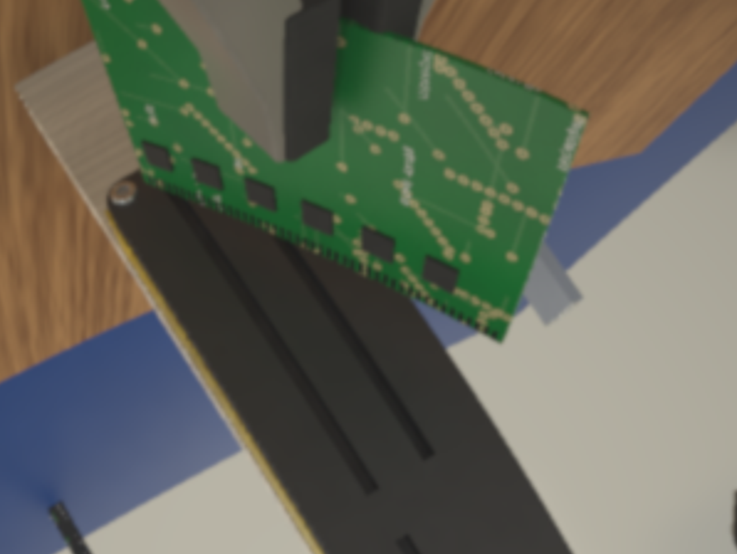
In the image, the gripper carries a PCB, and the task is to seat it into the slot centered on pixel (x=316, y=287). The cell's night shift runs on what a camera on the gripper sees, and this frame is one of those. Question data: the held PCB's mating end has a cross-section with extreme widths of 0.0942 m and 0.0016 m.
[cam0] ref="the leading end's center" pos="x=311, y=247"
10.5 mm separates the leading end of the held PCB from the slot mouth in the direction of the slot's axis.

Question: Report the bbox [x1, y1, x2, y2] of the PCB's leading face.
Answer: [153, 181, 494, 340]
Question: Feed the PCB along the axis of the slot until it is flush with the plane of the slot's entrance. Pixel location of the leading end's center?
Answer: x=310, y=267
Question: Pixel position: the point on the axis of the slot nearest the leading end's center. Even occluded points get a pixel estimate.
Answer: x=317, y=268
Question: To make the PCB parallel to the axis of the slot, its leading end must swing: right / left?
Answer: left
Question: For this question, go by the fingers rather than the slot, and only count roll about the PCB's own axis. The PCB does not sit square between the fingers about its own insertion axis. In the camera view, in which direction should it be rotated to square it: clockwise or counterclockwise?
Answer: Clockwise
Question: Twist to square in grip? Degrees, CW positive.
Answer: +18.9°
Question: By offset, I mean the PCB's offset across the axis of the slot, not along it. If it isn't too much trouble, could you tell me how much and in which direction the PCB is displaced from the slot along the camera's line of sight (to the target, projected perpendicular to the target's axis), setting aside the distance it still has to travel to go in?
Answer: 5.3 mm away from the camera
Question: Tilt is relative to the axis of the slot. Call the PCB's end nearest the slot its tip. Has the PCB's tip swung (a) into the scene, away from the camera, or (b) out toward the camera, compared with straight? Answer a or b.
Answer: b
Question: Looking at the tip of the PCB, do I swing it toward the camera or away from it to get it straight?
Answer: Away
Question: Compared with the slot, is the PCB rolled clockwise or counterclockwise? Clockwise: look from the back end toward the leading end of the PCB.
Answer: counterclockwise
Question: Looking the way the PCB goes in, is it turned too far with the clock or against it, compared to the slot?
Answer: Against it
